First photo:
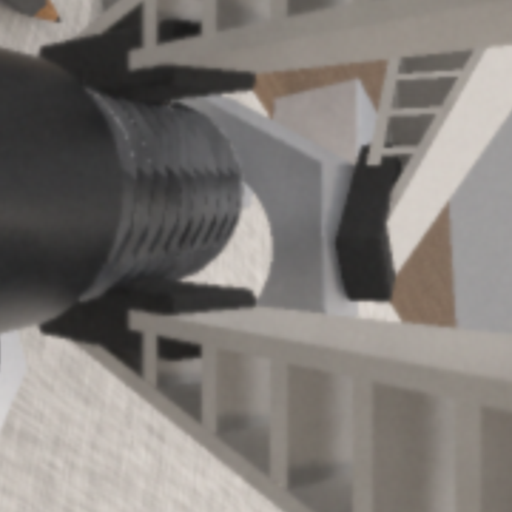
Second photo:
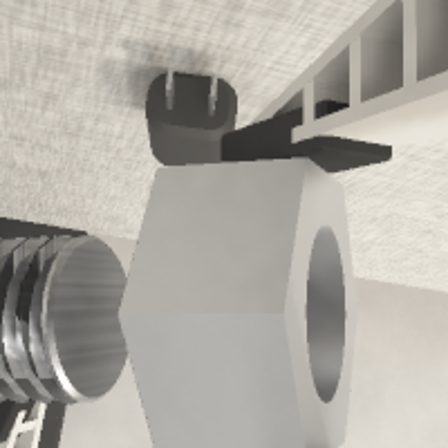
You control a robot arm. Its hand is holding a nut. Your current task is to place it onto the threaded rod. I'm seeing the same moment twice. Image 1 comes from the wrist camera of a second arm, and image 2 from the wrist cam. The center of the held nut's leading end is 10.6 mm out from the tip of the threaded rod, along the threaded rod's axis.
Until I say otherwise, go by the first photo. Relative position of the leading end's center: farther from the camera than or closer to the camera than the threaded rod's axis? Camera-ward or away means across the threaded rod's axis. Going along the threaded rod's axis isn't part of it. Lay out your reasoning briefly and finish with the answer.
The first photo: leading end at [187, 245], threaded rod at [160, 190]
The second photo: leading end at [188, 314], threaded rod at [96, 318]
Let g be the gap along the axis, d the offset away from the first photo's camera, and s the offset downward in the first photo
s ≈ 7.6 mm
In the first photo it looks 3.7 mm out along the axis: 0.39 g - 0.92 d + 0.07 s = 3.7
In the second photo it looks 13.0 mm out along the axis: 0.87 g + 0.02 d + 0.48 s = 13.0
Solving: g = 10.7 mm, d = 1.1 mm
=> Farther

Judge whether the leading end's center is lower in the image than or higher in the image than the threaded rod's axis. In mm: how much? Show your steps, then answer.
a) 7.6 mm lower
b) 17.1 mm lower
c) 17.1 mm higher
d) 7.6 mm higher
Leading end at [187, 245], threaded rod at [160, 190]
Gap along the axis ≈ 10.6 mm
Pushed straight on, it lands at [157, 250]
Its miss has a component of 59.2 px down in the image
Scale that way ≈ 7.74 px/mm
Offset = 59.2 / 7.74 = 7.6 mm
=> a
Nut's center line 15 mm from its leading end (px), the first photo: [222, 241]
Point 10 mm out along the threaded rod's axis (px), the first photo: [188, 190]
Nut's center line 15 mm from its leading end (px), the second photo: [289, 313]
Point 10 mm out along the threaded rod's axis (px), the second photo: [163, 318]
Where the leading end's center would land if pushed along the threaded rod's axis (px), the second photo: [122, 314]
